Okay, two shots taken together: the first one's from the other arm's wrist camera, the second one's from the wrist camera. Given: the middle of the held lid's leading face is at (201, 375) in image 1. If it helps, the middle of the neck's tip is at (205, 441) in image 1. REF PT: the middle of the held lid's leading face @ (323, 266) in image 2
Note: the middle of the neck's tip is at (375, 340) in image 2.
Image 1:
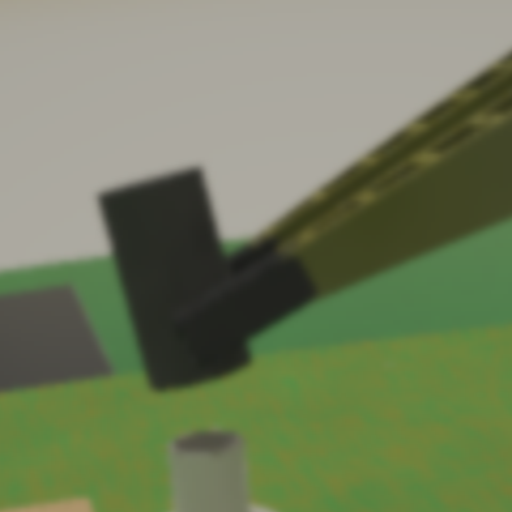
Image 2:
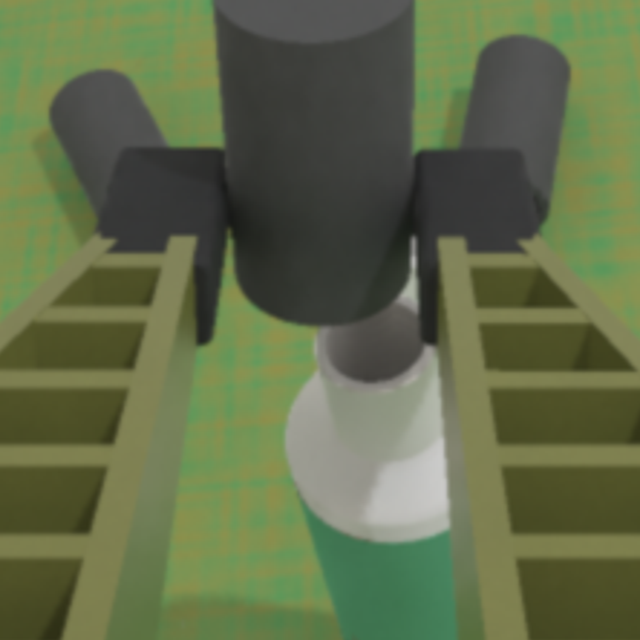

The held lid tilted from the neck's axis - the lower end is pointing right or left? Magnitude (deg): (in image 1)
right, 10 degrees

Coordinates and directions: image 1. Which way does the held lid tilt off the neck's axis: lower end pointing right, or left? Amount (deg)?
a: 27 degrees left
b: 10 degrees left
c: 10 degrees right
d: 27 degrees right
c

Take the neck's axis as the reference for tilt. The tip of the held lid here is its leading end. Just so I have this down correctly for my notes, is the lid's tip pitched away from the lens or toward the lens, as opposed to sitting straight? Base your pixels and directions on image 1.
Toward

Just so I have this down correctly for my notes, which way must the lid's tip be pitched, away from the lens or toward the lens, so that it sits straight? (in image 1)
Away

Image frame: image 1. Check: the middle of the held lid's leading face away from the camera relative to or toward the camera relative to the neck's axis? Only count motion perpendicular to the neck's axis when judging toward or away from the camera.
toward
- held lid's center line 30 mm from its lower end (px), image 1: (151, 190)
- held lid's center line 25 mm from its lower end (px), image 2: (315, 50)
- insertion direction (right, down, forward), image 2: [0.13, 0.65, 0.75]
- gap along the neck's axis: 12.2 mm
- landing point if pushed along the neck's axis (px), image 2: (341, 342)
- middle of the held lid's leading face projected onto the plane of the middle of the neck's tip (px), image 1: (208, 448)

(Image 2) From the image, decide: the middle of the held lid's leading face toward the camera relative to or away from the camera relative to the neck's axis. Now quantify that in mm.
away, 0.8 mm

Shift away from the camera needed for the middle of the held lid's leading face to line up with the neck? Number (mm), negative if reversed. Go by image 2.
-0.8

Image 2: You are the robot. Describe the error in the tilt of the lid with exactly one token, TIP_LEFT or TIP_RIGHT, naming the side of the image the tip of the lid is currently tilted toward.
TIP_LEFT

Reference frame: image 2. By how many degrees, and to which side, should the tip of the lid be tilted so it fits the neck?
9° to the right
